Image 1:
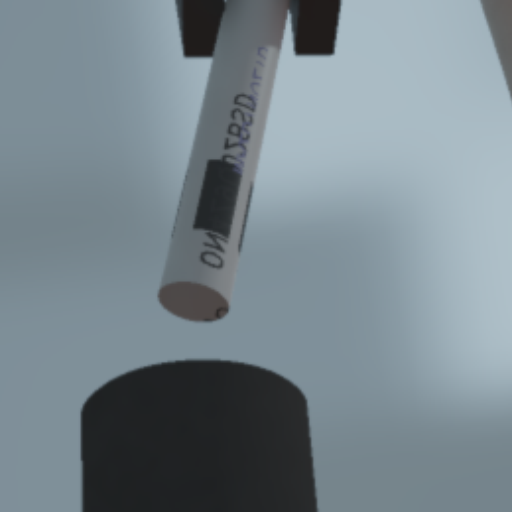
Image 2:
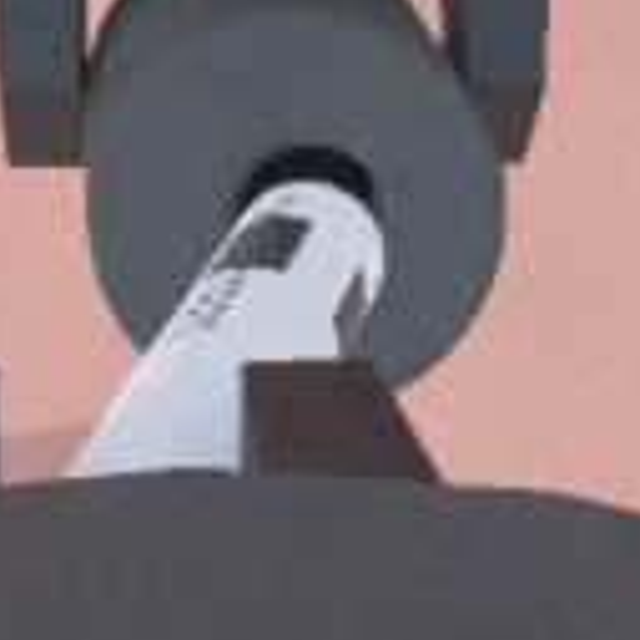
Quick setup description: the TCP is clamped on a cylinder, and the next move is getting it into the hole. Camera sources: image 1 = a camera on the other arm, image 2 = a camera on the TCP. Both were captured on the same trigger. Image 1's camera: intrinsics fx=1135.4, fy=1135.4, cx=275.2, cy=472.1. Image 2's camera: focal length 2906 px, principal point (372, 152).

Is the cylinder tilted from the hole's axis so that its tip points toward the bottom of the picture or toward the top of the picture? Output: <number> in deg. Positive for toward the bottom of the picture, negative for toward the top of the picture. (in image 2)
0
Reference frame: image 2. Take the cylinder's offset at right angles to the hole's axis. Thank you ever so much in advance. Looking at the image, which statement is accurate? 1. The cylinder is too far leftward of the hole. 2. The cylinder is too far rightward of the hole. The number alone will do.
1
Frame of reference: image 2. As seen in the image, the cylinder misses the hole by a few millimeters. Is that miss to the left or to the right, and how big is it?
To the left, 1.5 mm
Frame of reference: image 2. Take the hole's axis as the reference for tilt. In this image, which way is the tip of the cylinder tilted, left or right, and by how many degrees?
Right, 13 degrees
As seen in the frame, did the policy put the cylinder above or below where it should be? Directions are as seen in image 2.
Above
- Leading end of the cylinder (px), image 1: (193, 302)
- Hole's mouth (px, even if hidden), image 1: (188, 412)
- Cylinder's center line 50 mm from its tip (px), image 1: (248, 48)
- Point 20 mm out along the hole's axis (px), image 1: (182, 292)
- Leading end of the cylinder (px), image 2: (308, 257)
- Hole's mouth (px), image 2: (310, 220)
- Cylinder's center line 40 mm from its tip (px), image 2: (201, 441)
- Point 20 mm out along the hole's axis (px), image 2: (333, 291)
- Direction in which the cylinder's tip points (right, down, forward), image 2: [0.13, -0.23, 0.97]
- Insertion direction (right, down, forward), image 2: [-0.10, -0.22, 0.97]
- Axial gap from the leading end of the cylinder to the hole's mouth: 17.2 mm
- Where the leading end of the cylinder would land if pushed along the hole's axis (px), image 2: (291, 199)
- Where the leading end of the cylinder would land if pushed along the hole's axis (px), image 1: (199, 406)
